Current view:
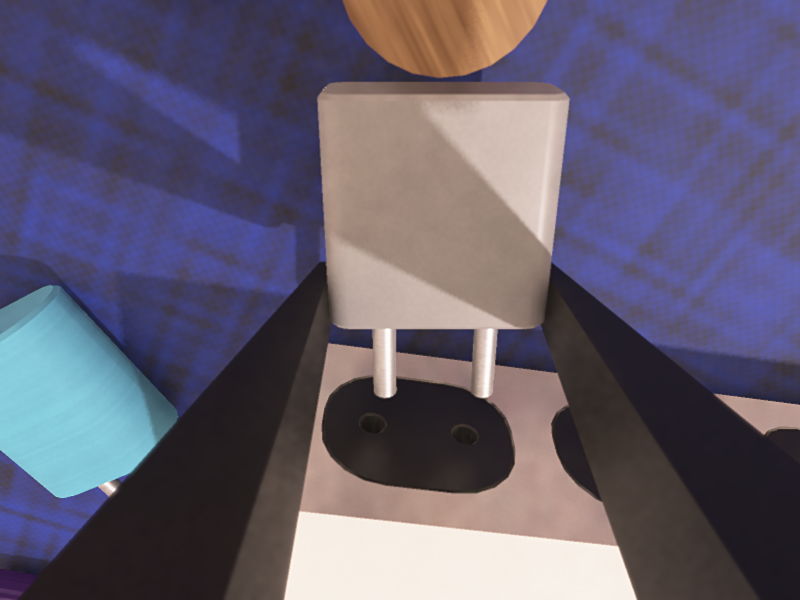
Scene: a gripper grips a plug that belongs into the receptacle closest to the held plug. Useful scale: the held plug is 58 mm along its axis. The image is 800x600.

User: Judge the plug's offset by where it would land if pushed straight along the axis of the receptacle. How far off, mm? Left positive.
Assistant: -1.1 mm
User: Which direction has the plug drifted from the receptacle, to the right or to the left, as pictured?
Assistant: It has drifted to the right.
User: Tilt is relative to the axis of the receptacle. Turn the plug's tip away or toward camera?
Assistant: away
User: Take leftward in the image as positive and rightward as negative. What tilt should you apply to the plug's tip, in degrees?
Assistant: 10°
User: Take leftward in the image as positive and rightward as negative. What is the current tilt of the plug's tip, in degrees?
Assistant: -10°
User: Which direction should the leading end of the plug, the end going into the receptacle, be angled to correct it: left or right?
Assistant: left
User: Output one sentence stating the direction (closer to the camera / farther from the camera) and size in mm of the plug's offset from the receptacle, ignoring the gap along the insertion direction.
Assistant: The plug is 1.4 mm farther from the camera.
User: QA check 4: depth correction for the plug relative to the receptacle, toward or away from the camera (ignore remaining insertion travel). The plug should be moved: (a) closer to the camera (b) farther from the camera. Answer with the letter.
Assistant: a
